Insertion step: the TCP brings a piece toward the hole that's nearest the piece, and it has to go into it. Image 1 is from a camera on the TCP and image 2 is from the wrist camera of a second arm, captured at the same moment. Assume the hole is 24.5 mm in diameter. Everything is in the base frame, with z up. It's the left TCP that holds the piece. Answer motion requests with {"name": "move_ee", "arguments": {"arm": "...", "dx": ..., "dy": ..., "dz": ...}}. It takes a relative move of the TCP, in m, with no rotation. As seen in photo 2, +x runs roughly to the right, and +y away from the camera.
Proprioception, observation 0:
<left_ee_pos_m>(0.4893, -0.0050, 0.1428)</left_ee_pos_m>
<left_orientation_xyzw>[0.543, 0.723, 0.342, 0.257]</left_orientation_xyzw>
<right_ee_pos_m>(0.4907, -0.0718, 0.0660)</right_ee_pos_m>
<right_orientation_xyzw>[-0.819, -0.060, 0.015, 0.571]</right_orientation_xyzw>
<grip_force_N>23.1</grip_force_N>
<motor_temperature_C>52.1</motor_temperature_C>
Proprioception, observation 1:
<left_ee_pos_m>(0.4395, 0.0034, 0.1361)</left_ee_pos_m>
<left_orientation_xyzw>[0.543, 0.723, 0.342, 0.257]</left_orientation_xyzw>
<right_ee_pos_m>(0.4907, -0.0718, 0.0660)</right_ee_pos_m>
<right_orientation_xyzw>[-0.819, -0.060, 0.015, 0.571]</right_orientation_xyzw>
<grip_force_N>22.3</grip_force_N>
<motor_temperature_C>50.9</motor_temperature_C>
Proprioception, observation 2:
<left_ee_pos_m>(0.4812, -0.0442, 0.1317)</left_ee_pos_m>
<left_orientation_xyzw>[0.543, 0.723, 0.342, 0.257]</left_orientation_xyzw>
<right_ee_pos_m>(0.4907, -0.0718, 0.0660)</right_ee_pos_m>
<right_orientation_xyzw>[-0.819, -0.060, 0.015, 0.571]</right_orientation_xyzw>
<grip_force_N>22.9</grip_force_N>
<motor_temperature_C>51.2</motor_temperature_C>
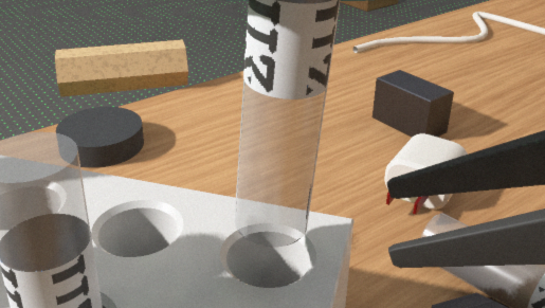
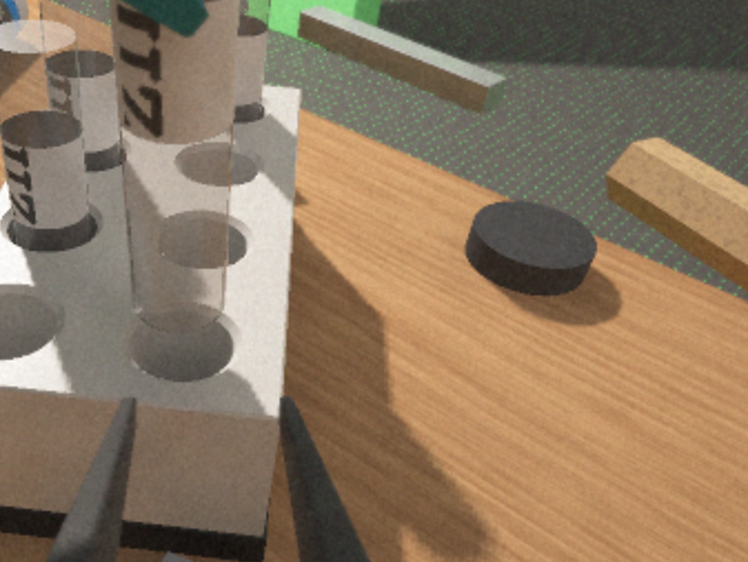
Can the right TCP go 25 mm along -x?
{"name": "move_ee", "arguments": {"arm": "right", "dx": -0.0250, "dy": 0.0000, "dz": 0.0000}}
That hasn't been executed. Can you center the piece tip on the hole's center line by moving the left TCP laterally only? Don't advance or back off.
{"name": "move_ee", "arguments": {"arm": "left", "dx": 0.0008, "dy": 0.0008, "dz": 0.0000}}
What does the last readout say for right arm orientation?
[-0.819, -0.060, 0.015, 0.571]
